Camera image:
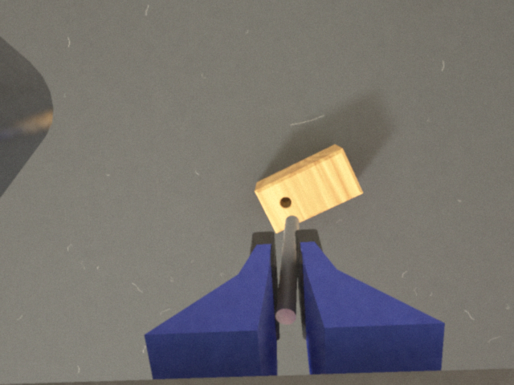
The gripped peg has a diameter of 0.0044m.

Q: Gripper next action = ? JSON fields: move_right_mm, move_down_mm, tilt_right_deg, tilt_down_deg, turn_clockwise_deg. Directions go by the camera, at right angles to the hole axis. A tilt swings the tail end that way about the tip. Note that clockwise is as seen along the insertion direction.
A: {"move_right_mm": -0.7, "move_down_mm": 4.0, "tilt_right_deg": 4, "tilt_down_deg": -13, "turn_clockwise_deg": 0}

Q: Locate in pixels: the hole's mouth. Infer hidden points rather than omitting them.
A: [285, 202]

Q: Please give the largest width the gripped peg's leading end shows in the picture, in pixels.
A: 14

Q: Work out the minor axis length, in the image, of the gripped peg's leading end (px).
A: 12

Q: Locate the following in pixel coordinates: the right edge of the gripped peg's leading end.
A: [299, 221]

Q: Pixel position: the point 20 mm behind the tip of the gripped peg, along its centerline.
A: [289, 257]

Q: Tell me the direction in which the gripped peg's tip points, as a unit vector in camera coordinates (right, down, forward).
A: [0.11, -0.41, 0.90]

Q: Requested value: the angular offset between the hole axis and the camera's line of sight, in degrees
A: 13

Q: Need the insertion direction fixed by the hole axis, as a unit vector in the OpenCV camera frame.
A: [0.04, -0.20, 0.98]

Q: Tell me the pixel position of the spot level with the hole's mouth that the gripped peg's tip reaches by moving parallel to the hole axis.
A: [287, 193]

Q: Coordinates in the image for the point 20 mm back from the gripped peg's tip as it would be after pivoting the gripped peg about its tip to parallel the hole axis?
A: [295, 242]

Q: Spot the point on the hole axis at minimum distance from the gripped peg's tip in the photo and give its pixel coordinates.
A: [289, 233]

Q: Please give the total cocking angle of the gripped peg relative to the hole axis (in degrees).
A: 14
